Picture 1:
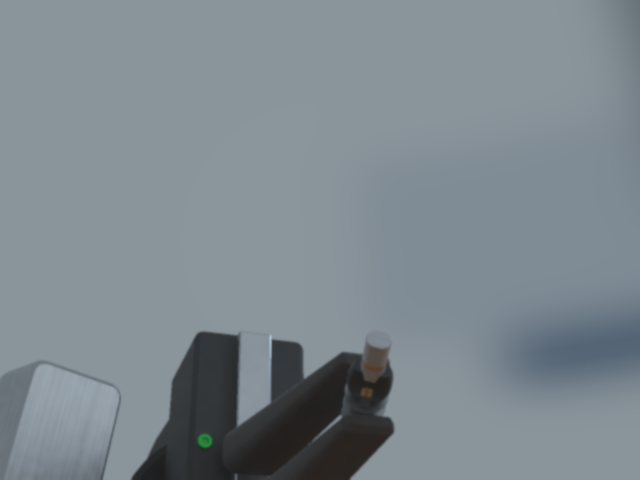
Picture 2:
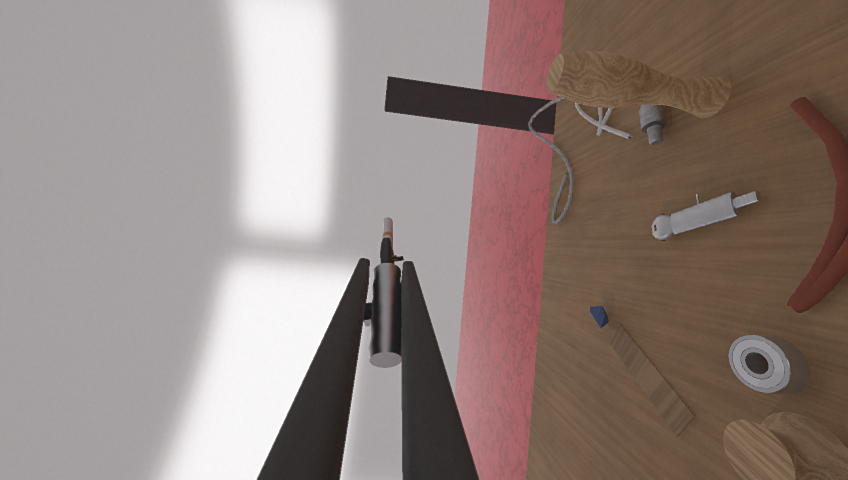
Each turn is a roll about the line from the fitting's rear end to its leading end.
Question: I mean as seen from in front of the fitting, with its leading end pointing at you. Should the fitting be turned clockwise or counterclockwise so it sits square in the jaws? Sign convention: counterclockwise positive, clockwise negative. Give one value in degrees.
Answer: 15
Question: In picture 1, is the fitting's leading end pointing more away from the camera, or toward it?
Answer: Toward
